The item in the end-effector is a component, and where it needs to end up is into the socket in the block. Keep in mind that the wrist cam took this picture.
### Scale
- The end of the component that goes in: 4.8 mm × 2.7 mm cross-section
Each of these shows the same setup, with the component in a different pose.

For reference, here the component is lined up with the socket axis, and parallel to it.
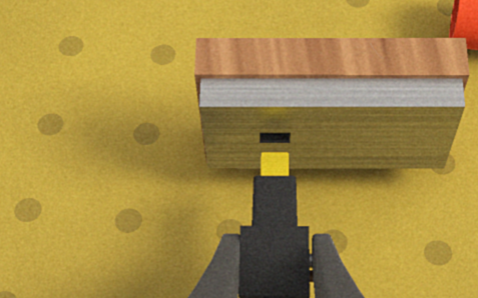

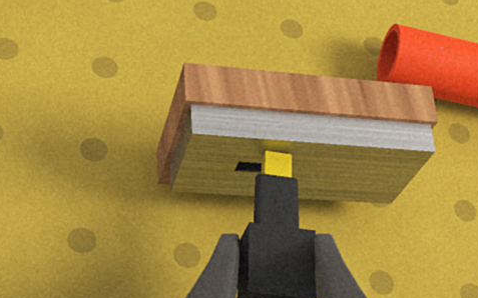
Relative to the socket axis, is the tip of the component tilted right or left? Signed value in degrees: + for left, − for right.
-5

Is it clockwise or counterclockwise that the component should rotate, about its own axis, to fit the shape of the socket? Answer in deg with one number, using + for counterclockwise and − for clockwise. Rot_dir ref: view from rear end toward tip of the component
-1

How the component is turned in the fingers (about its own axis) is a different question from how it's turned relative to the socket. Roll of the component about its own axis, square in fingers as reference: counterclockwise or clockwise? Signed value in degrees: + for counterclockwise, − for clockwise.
-15

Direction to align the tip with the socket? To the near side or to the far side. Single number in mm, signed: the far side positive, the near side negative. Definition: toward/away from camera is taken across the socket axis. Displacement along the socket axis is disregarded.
+4

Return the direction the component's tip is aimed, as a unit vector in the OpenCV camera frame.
[0.01, -0.91, 0.42]

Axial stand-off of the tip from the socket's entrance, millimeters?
0 mm

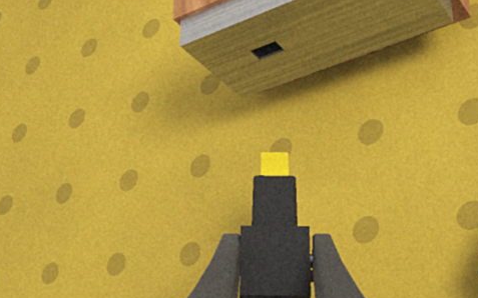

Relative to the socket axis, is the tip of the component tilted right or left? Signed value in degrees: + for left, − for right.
-1

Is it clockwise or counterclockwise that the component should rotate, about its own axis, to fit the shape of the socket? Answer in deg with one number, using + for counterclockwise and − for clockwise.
+33

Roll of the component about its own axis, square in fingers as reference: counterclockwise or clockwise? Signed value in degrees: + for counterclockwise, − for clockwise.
-1

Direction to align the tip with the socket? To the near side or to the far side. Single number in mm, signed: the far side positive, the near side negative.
-2

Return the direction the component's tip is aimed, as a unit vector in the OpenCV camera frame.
[0.00, -0.91, 0.42]

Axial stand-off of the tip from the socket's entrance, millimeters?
22 mm

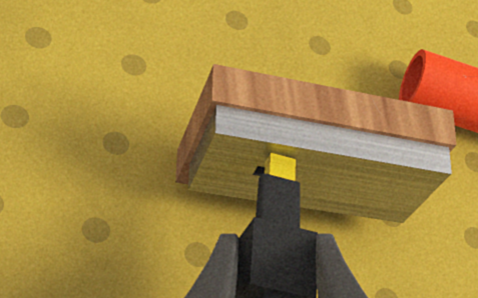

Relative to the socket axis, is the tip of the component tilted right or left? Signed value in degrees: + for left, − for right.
-2

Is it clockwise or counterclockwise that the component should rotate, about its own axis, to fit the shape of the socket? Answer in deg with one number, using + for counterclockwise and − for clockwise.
+4

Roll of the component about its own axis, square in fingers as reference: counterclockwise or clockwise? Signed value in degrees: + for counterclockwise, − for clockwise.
-22

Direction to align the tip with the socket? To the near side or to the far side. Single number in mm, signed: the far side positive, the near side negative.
+5

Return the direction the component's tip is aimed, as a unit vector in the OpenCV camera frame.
[0.04, -0.87, 0.49]

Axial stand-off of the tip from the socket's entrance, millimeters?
0 mm

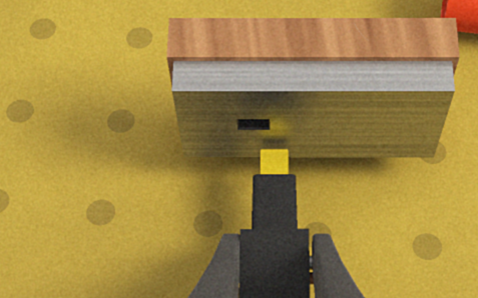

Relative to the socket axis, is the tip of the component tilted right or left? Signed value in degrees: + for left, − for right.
0

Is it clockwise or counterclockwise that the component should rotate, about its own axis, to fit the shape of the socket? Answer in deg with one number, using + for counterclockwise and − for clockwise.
0

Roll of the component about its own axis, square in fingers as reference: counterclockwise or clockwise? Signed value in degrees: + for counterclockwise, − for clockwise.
0

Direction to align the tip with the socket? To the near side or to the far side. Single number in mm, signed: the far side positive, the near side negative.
-7

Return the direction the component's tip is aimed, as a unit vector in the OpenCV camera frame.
[0.00, -0.94, 0.33]

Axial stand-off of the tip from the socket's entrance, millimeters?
1 mm

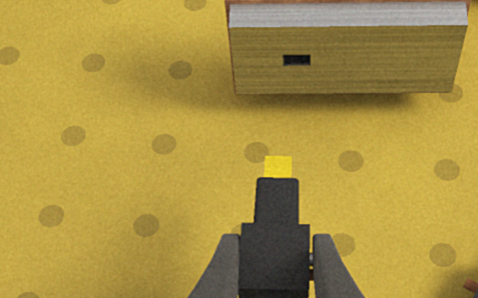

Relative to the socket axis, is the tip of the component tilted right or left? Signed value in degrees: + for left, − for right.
-1

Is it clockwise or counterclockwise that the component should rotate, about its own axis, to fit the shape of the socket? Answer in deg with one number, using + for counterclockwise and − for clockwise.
+2

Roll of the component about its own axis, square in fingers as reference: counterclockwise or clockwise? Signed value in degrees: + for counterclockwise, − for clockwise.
0

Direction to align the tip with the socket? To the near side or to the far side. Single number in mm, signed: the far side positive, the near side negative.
+6

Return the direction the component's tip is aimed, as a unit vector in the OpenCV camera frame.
[0.03, -0.86, 0.50]

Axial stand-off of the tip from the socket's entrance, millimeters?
27 mm
